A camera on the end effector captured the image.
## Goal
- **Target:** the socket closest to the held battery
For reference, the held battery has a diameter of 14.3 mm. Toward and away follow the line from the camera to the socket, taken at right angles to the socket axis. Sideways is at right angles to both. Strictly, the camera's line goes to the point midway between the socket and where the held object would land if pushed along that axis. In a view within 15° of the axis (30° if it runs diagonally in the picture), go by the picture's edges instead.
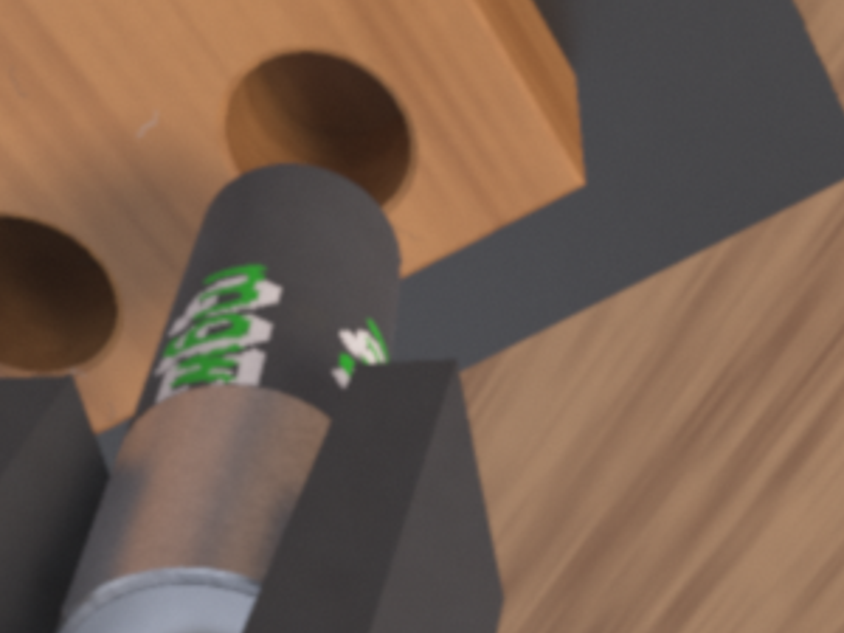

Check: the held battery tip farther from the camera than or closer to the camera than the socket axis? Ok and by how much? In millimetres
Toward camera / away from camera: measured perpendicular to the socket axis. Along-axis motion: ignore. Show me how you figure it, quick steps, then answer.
Leading end at (302, 253), socket at (318, 143)
Gap along the axis ≈ 17.5 mm
Pushed straight in, it lands at (324, 161)
Its miss has a component of 16.1 px farther from the camera
Scale that way ≈ 11.31 px/mm
Offset = 16.1 / 11.31 = 1.4 mm
Final answer: 1.4 mm farther

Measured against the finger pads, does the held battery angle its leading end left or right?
left
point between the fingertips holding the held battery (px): (259, 482)
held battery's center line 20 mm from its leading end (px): (271, 387)
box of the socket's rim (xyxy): [223, 54, 410, 226]
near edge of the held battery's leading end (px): (323, 166)
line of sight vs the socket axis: 23 degrees
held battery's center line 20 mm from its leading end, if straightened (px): (271, 387)
